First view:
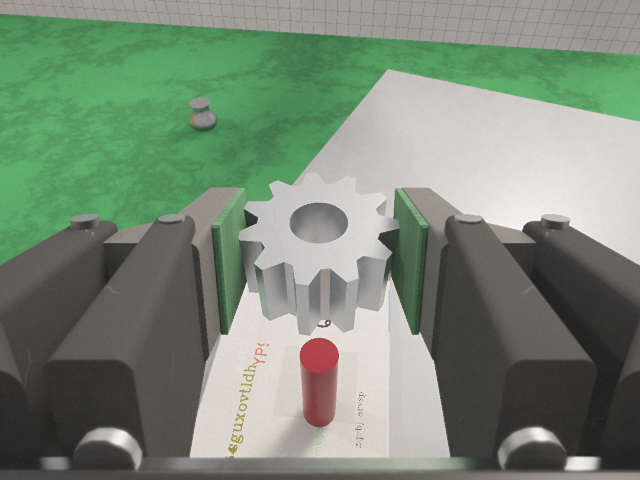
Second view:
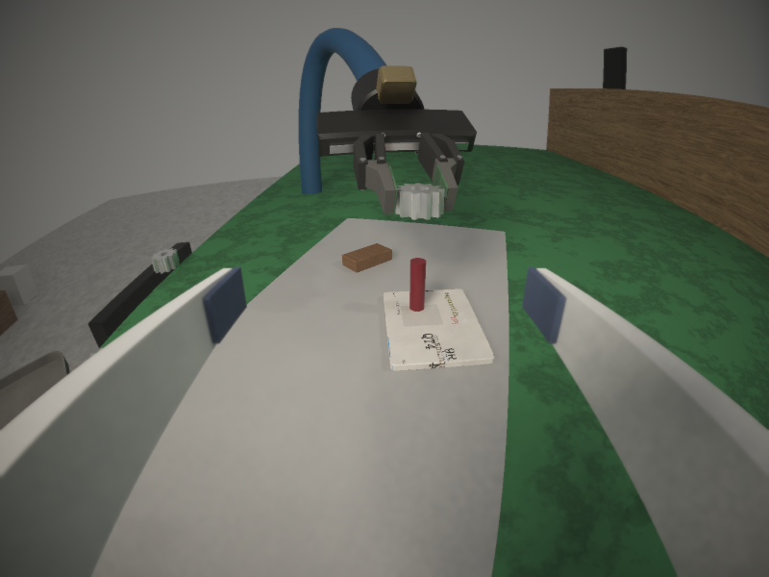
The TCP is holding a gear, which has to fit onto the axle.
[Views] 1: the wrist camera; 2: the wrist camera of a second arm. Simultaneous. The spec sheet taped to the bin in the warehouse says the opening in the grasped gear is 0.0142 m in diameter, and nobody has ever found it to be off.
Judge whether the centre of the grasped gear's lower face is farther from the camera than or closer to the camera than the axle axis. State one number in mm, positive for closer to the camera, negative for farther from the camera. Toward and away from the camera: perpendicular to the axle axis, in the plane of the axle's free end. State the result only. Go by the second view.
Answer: 0.3
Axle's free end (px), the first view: x=319, y=354
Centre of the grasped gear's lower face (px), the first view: x=318, y=274
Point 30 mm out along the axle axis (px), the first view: x=319, y=302
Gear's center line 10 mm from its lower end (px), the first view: x=318, y=249
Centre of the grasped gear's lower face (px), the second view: x=419, y=212
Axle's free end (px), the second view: x=418, y=261
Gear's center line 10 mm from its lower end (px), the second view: x=419, y=200
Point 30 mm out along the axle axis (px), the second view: x=418, y=227
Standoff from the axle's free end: 42.3 mm
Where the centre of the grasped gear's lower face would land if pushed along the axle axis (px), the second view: x=418, y=261
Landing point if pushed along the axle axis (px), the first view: x=319, y=353

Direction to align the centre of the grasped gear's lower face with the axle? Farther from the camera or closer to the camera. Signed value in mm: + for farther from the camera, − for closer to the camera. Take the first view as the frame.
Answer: -0.3
